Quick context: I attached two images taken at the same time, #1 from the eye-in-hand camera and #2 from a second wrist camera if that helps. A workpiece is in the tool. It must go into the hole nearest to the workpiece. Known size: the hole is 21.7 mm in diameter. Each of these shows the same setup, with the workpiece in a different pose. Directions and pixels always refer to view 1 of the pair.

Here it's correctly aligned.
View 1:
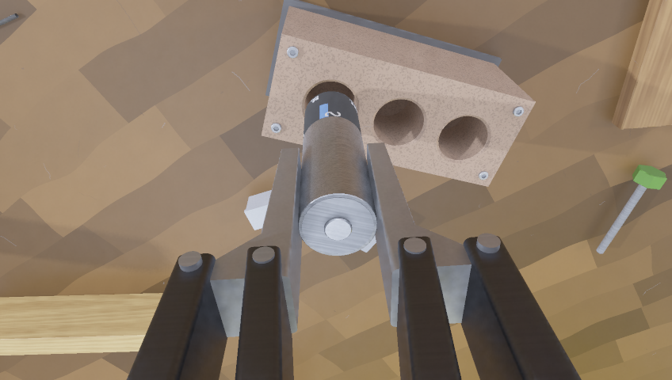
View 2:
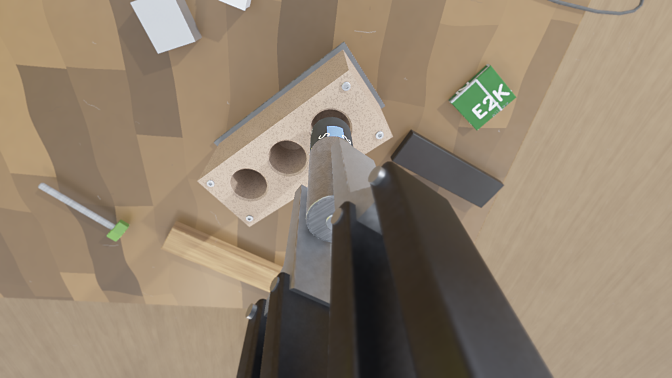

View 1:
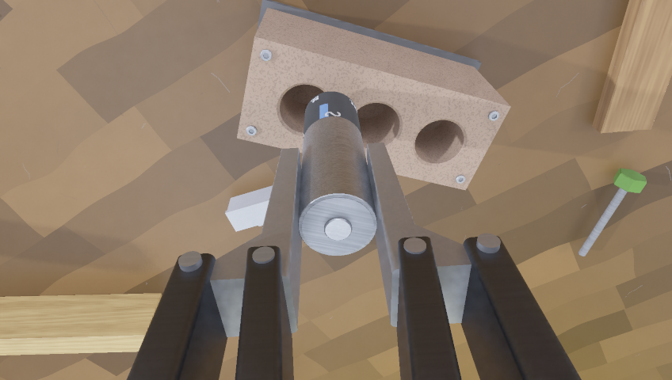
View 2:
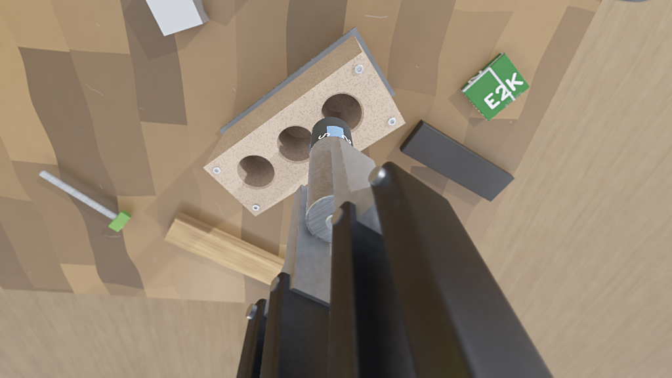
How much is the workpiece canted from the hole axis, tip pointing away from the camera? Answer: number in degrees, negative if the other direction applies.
0

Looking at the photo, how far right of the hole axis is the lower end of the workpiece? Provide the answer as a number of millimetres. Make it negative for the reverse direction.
+10.2

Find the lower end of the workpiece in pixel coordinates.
[331, 116]

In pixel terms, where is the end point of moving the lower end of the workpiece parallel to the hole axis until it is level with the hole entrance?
[330, 108]

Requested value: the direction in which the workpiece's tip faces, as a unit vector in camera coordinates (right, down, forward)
[-0.03, -0.56, 0.83]
